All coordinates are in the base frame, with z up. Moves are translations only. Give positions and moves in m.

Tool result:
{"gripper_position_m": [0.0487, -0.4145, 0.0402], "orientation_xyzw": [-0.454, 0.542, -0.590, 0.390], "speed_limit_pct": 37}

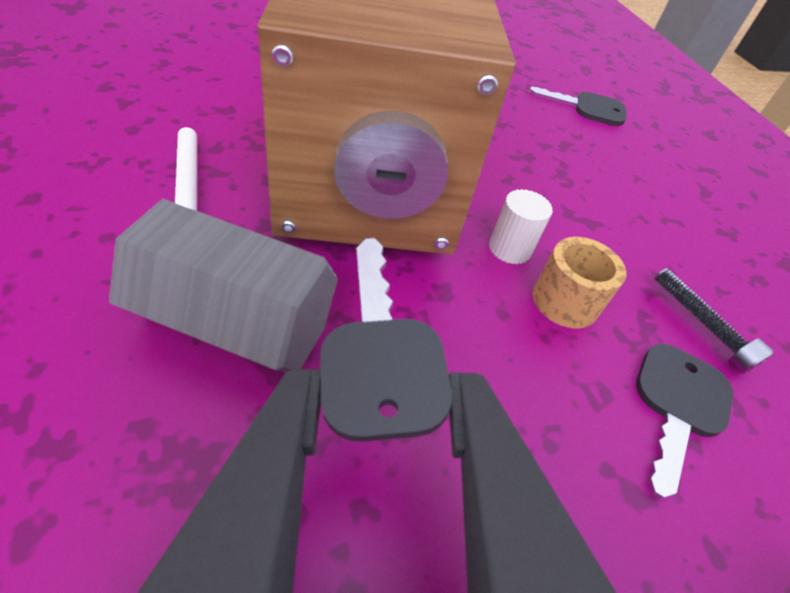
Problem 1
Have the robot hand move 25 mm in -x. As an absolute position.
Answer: [0.0237, -0.4145, 0.0402]
